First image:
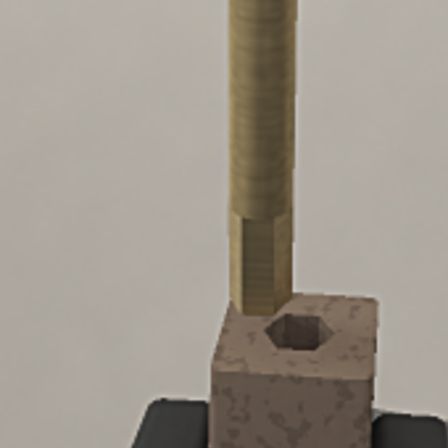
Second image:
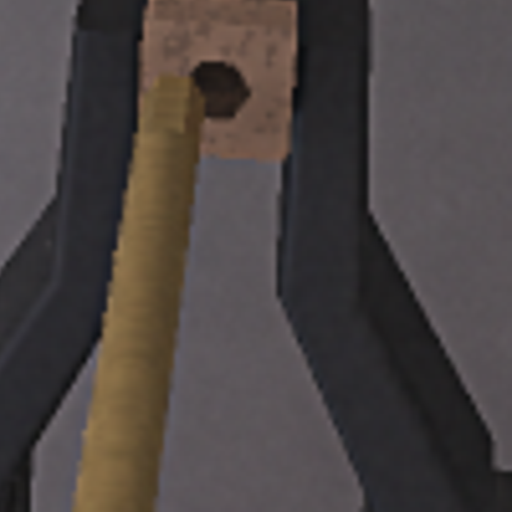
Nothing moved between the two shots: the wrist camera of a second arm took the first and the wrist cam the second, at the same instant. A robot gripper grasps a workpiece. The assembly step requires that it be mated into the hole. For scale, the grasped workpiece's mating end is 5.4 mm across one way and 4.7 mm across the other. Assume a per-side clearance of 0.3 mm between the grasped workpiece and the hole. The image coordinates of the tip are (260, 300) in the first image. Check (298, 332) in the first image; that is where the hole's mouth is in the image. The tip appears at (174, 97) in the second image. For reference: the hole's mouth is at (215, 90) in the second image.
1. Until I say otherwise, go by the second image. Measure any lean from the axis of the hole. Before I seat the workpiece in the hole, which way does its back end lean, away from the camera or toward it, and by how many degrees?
Away from the camera, by 8 degrees.
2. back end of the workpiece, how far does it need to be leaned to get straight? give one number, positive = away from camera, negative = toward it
-8°
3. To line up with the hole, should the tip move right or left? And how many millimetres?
3.4 mm right
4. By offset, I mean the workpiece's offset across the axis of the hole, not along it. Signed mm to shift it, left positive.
-3.4 mm
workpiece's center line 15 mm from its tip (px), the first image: (261, 148)
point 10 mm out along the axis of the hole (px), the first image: (303, 224)
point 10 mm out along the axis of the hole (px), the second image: (210, 135)
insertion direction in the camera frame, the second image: [0.07, -0.35, 0.93]
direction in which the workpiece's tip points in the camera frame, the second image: [0.08, -0.48, 0.88]
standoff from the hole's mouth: 2.7 mm
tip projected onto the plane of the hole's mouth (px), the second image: (176, 86)
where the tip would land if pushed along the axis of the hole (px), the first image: (259, 328)
